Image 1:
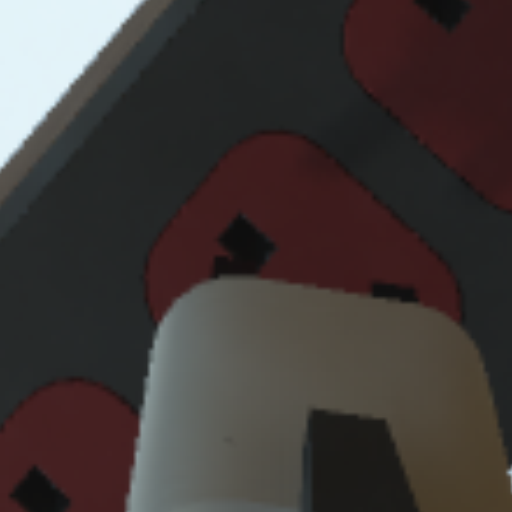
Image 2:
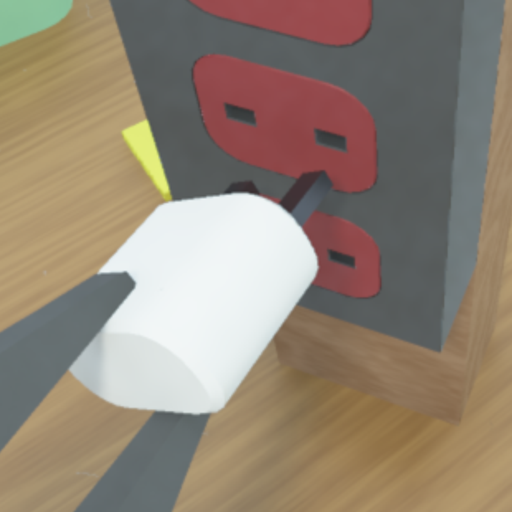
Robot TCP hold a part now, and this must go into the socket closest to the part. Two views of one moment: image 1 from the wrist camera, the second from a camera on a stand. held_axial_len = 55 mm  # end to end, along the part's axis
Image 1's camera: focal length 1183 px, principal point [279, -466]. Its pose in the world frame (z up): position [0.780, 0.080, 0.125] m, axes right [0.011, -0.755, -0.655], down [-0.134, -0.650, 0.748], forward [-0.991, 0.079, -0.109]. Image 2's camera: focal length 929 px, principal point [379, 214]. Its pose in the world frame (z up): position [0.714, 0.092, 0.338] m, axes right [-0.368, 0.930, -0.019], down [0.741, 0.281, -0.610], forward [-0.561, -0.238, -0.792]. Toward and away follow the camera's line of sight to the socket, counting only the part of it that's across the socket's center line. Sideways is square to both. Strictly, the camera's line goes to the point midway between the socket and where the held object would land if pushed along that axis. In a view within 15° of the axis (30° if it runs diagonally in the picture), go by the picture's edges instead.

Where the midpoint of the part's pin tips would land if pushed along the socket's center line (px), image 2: [302, 148]
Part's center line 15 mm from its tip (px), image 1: [315, 358]
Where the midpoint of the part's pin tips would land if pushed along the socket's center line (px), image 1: [309, 248]
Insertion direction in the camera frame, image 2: [0.37, -0.74, 0.56]
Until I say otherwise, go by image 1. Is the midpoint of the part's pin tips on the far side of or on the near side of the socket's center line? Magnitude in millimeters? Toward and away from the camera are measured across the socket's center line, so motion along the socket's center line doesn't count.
6.5 mm to the near side
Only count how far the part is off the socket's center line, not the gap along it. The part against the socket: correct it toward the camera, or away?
away
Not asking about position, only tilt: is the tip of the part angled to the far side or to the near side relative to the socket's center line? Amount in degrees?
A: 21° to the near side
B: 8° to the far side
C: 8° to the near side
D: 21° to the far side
C
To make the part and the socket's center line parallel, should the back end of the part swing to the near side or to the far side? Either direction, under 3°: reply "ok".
Near side
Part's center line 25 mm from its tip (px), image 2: [219, 259]
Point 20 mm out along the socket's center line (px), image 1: [308, 373]
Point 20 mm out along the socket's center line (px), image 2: [244, 193]
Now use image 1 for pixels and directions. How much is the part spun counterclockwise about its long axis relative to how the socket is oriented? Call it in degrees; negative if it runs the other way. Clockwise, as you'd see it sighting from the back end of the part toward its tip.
32
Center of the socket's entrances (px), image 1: [303, 296]
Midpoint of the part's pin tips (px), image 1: [312, 283]
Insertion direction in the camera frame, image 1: [-0.01, 0.13, 0.99]
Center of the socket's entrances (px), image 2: [284, 127]
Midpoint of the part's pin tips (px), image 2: [282, 182]
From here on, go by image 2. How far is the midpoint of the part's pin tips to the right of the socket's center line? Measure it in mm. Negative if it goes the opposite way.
5.6
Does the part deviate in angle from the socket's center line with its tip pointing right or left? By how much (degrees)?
7° right
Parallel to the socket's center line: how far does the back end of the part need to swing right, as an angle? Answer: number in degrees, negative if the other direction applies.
7
